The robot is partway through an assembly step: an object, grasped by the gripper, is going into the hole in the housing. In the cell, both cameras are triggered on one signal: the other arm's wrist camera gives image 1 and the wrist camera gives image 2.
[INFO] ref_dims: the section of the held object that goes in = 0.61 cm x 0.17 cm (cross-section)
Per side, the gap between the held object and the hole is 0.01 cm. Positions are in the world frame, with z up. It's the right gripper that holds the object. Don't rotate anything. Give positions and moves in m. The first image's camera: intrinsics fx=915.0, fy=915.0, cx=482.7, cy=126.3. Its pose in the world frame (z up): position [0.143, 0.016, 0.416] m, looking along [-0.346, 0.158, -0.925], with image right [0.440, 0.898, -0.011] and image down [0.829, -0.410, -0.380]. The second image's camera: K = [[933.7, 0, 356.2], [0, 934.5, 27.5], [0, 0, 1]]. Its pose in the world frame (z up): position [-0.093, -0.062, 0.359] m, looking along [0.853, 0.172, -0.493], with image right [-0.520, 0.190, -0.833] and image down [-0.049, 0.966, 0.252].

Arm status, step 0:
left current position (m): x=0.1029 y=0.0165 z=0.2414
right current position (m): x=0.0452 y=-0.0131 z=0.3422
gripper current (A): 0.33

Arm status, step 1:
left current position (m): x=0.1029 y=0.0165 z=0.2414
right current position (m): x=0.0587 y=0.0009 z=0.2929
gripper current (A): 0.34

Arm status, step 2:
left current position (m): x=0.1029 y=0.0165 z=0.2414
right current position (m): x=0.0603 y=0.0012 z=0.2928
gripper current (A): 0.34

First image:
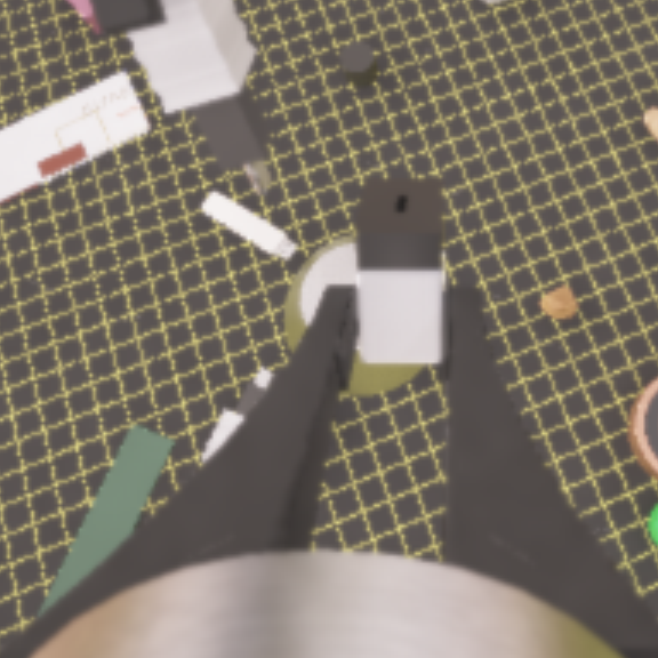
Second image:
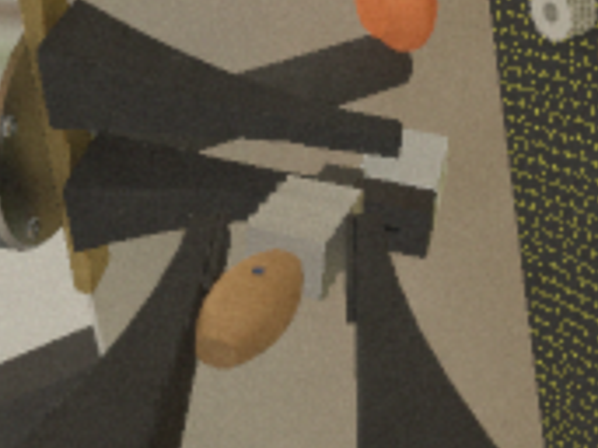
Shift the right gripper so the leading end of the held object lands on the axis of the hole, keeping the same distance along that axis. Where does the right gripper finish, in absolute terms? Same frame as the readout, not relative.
x=0.0655 y=0.0241 z=0.2871
